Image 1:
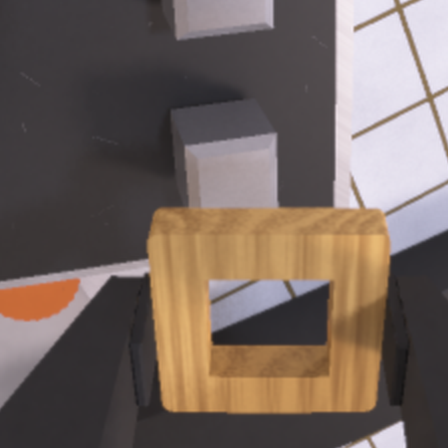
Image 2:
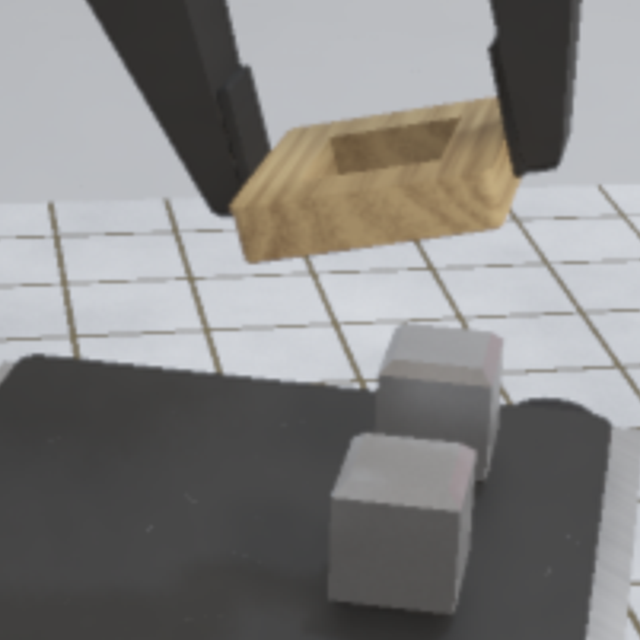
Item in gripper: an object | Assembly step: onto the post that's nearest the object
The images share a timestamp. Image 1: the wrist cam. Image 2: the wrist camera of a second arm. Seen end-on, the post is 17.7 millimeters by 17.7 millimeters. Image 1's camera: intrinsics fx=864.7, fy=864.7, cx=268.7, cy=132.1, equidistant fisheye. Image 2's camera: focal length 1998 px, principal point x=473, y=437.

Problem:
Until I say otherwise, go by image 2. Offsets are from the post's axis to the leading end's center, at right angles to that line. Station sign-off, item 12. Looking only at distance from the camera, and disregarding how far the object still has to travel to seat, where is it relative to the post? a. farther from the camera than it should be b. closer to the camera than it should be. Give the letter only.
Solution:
a
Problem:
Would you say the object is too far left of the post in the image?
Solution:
Yes
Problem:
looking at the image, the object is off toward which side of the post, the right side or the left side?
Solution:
the left side
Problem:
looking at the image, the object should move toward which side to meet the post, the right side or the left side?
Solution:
the right side
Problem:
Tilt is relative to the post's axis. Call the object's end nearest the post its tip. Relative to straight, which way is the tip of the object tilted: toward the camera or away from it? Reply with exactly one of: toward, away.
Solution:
toward
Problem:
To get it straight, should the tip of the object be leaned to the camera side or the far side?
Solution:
Lean it 3.4° to the far side.
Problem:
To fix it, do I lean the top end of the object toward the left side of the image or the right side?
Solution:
Right side
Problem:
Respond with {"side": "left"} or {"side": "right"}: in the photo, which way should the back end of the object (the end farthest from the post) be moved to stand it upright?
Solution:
{"side": "right"}
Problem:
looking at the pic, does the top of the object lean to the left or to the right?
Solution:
left
